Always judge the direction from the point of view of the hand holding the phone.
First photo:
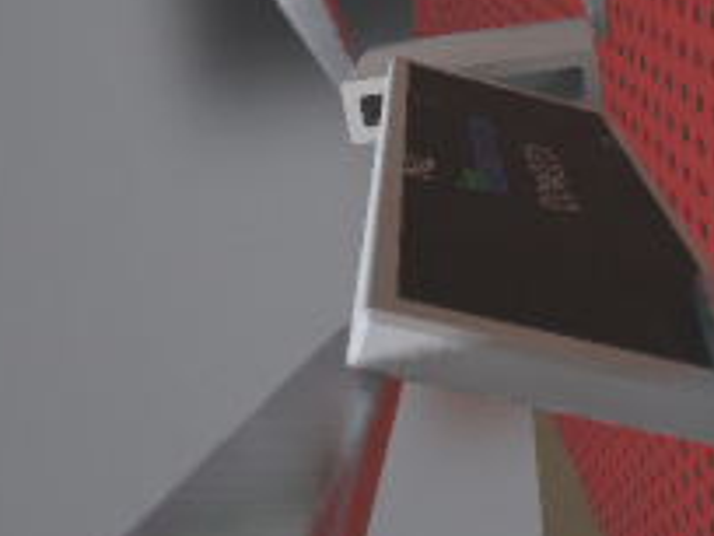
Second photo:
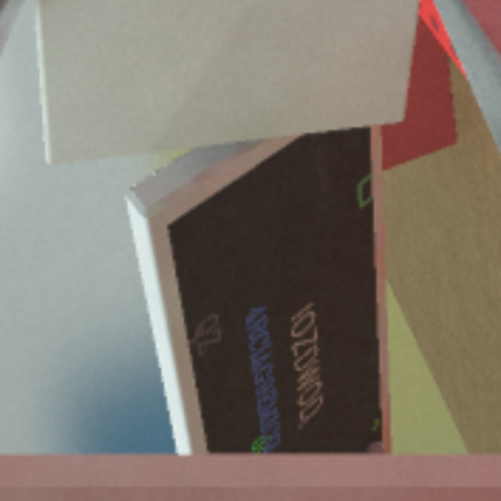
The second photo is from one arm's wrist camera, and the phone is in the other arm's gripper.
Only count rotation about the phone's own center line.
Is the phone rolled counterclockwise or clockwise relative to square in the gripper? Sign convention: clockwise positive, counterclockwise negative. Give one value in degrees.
18
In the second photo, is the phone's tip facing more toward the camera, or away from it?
toward
